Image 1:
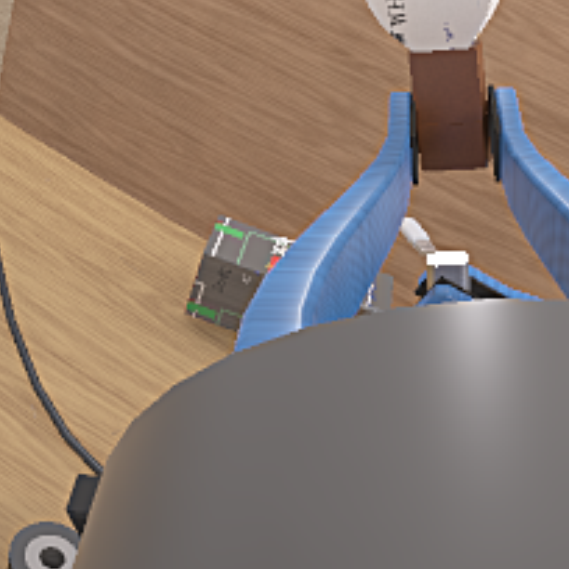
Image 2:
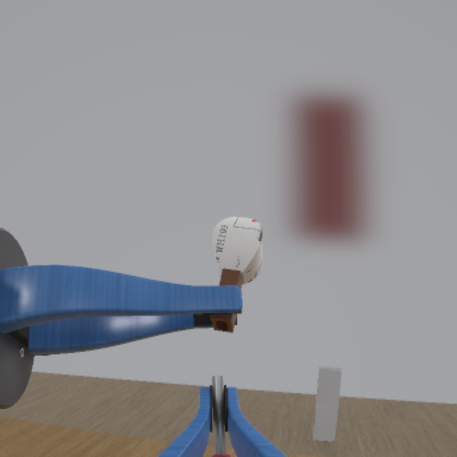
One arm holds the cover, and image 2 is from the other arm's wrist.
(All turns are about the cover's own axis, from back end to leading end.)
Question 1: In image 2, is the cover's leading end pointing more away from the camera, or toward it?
Toward
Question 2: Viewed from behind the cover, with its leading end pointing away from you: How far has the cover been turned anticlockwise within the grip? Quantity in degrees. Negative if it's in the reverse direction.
-11
